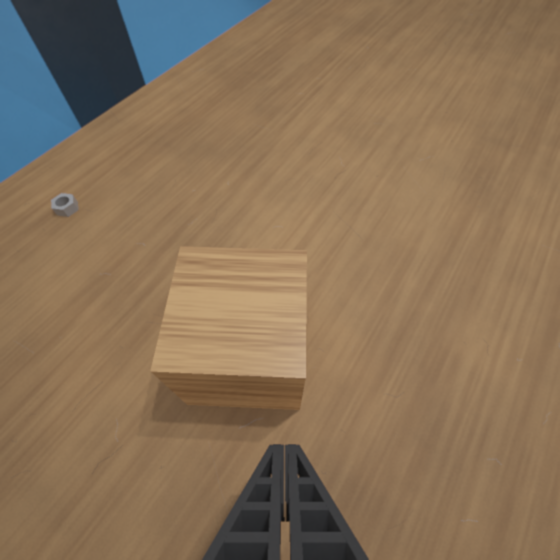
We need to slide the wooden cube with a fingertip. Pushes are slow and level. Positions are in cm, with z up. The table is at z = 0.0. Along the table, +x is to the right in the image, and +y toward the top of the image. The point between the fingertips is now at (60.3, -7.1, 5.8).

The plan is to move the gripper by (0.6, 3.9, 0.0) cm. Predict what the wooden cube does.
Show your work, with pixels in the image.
The push goes from (284, 452) to (296, 355).
In the image, it goes mostly up.
The center of mass is at (243, 332). Projected to the push's height, it's at (237, 310).
The push's line passes right of the center of mass.
Pushing up, right of the center of mass, turns it counterclockwise.
Answer: It slides, and turns counterclockwise by about 10° (seen from above).

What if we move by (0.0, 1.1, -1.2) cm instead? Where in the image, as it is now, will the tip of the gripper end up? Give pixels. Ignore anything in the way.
(284, 425)

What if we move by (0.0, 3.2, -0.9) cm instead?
(284, 375)

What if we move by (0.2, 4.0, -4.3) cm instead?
(288, 379)
